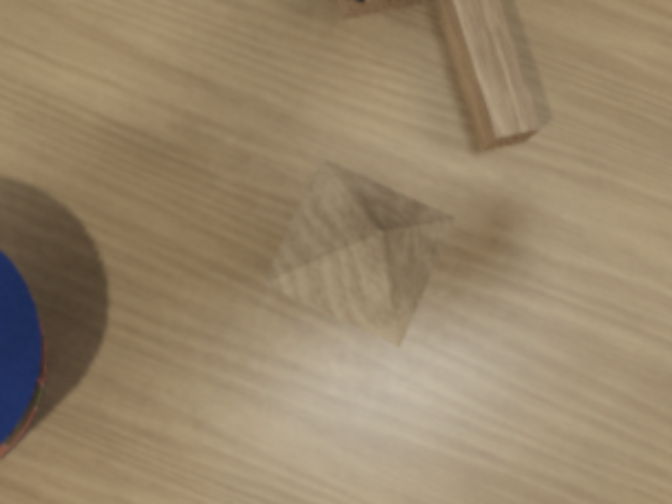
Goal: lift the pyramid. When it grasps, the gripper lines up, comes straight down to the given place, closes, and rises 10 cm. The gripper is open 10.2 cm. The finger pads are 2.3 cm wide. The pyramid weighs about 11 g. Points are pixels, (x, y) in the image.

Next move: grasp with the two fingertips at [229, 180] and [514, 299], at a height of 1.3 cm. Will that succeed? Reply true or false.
false
